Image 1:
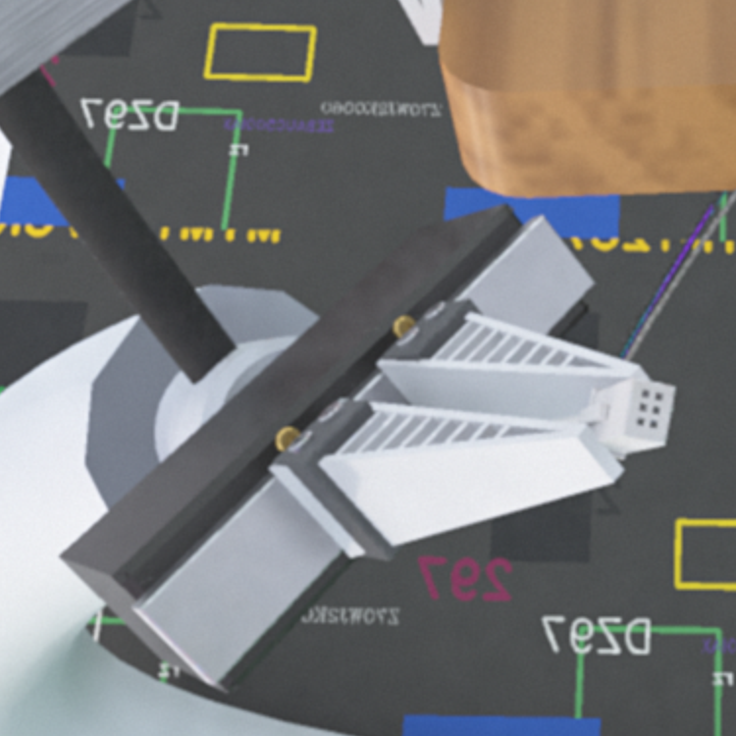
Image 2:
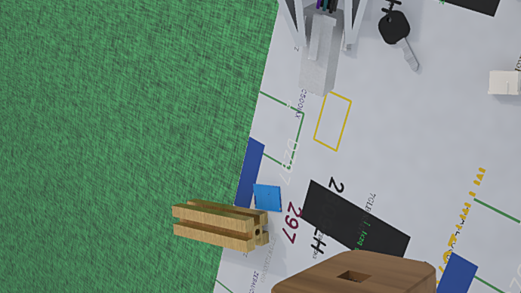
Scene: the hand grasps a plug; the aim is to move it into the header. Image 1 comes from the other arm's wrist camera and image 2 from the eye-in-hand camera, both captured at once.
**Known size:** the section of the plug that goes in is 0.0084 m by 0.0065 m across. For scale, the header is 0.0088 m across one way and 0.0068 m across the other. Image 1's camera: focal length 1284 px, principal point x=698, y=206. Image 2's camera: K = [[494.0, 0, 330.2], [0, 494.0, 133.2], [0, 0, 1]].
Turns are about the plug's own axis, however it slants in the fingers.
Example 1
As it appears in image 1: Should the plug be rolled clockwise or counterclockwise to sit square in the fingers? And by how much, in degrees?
32° clockwise
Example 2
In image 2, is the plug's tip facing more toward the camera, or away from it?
Away
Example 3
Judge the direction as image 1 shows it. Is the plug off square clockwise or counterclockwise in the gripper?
Counterclockwise
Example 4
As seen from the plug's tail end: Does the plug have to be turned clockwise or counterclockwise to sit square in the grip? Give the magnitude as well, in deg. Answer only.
32° counterclockwise
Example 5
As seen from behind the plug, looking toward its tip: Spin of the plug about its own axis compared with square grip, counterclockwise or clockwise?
Clockwise
